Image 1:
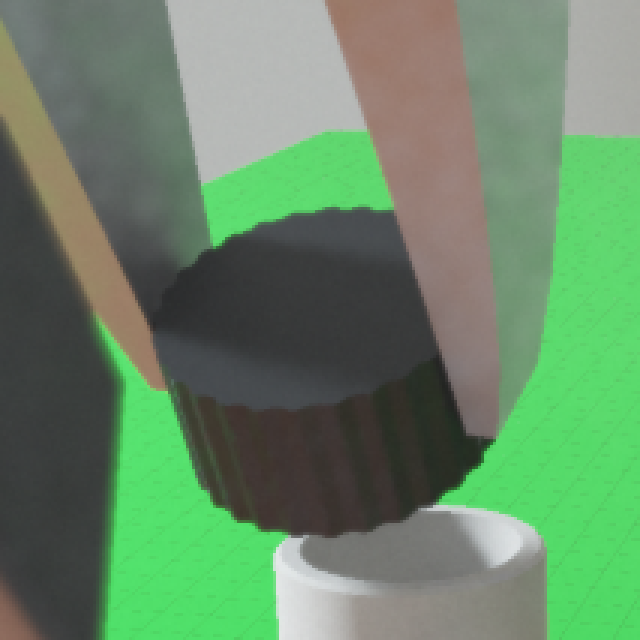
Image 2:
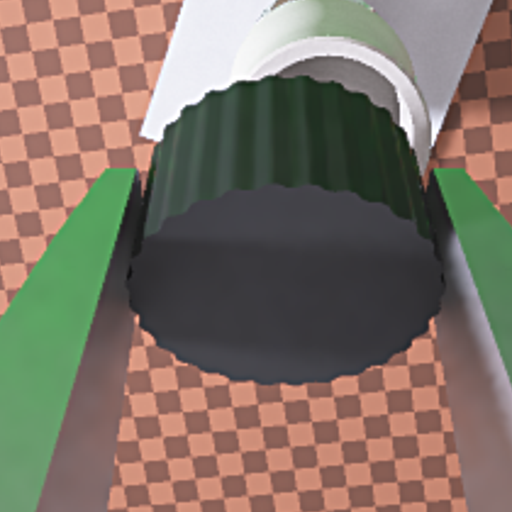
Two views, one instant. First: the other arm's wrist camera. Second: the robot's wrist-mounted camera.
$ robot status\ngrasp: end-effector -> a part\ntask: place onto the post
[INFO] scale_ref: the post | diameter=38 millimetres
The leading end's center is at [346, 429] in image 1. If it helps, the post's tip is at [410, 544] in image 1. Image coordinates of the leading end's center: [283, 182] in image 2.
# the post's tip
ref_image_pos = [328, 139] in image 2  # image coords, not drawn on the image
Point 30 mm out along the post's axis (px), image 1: [401, 336]
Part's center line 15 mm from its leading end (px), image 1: [324, 345]
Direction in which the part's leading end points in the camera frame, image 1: [0.11, 0.71, 0.70]
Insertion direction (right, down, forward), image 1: [0.01, 0.94, 0.34]
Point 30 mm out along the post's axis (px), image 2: [335, 196]
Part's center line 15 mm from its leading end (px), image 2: [284, 256]
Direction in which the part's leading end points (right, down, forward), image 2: [0.00, -0.58, 0.81]
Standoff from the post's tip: 17 mm
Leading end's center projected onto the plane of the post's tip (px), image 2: [285, 152]
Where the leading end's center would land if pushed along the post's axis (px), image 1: [352, 545]

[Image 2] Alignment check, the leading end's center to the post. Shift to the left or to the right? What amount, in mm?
8 mm right

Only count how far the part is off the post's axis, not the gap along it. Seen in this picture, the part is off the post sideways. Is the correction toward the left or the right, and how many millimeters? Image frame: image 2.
Toward the right, 8 mm

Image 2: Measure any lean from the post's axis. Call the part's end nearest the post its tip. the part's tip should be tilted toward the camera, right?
no

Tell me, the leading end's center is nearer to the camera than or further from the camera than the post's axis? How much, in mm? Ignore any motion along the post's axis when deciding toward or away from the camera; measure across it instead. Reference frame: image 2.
3 mm further
